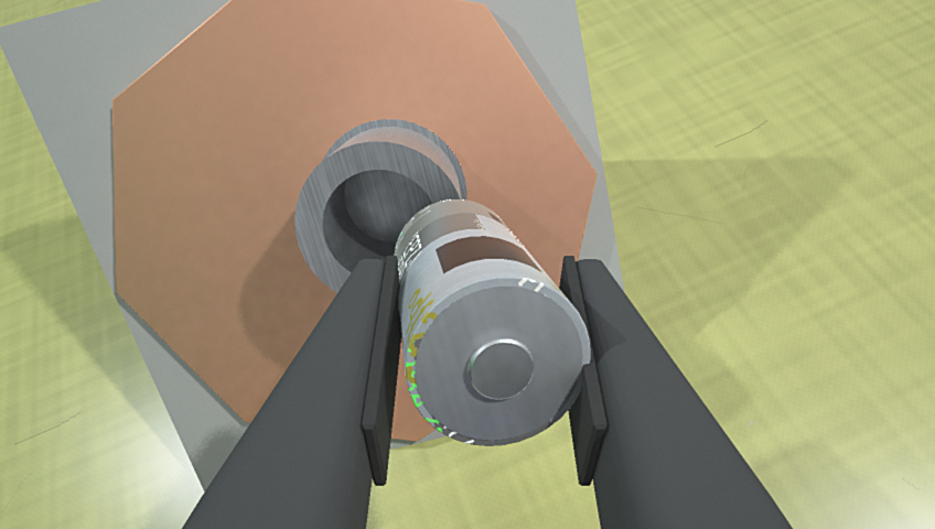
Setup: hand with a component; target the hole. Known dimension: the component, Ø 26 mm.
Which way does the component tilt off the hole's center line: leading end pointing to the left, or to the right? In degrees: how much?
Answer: Left, 6 degrees
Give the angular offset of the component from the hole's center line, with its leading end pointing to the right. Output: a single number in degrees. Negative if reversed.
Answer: -6
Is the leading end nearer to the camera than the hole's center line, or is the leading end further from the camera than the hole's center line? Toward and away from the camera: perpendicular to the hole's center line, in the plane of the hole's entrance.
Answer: Further
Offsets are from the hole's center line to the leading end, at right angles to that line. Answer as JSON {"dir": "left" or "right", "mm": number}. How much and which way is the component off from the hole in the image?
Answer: {"dir": "right", "mm": 17}
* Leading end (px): (454, 258)
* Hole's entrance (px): (380, 226)
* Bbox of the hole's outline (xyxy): [322, 170, 437, 280]
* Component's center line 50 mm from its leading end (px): (500, 366)
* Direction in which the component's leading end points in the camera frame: [-0.14, -0.31, 0.94]
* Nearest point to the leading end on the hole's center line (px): (374, 242)
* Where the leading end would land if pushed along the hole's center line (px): (453, 241)
